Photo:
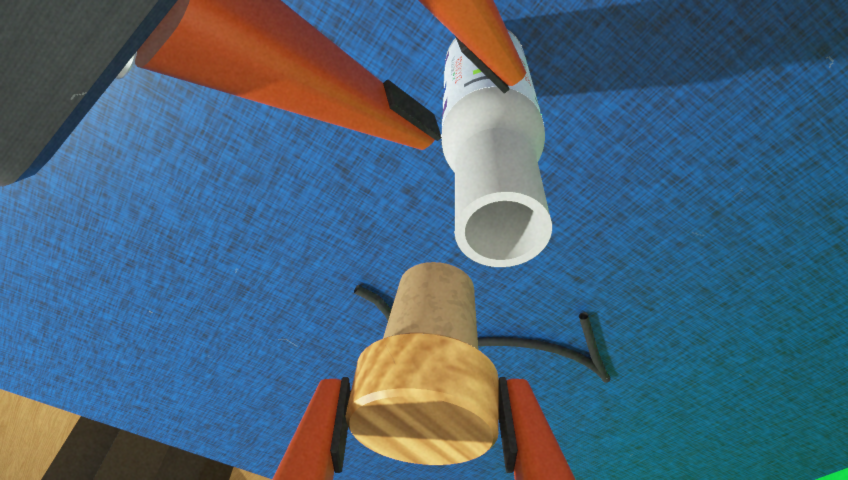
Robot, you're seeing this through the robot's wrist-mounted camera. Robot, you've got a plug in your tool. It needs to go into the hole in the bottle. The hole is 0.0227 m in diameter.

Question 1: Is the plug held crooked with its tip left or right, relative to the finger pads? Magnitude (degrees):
5.9° right
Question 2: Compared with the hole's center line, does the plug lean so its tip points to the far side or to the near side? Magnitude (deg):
3.5° to the near side
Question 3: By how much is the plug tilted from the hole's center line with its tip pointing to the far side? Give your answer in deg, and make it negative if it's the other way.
-3.5
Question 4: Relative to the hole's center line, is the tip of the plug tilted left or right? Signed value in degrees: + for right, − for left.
3.3
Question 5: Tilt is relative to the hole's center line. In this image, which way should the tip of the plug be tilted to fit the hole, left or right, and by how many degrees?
Left, 3.3 degrees
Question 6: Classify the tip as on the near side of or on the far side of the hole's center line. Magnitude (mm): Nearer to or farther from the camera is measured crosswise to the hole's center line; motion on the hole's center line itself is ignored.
6.0 mm to the near side
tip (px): (436, 288)
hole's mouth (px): (502, 231)
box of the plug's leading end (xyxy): [400, 262, 473, 311]
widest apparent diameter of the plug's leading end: 74 px
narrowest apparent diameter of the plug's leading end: 49 px
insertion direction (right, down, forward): [0.05, -0.64, 0.77]
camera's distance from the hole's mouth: 15.4 cm
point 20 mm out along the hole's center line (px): (508, 278)
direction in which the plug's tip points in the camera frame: [0.10, -0.69, 0.72]
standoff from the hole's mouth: 28.8 mm
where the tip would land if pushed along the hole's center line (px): (439, 218)
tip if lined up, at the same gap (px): (510, 303)
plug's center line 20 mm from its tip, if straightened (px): (434, 352)
